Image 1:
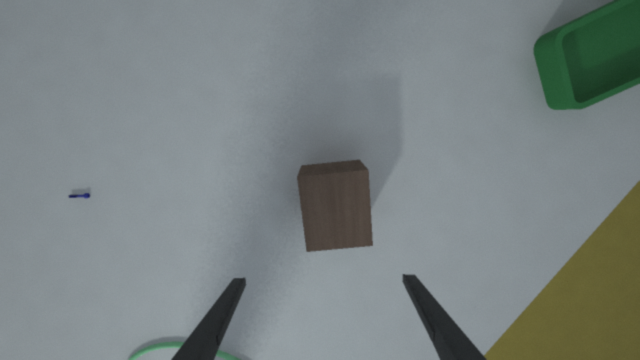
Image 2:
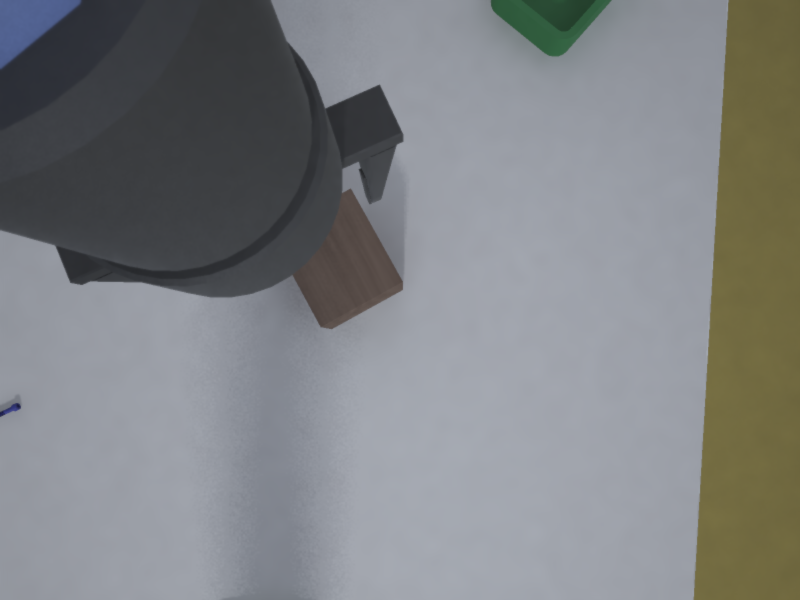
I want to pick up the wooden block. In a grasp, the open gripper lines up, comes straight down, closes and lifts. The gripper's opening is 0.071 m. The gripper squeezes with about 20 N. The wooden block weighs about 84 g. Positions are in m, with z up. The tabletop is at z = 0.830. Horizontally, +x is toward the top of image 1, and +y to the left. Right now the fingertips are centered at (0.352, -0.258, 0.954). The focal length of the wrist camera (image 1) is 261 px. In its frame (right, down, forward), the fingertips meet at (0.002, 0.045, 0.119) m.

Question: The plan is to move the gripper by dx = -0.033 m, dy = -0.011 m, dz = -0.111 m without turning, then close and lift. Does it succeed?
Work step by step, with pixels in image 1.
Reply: Open fingertips: (294, 236) and (374, 234)
Their height above the table: 0.013 m
Way in: clear.
The fingers overlap it by 0.031 m from their tips.
They meet a corner or a slope.
That's too steep for friction to hold.
Answer: No.
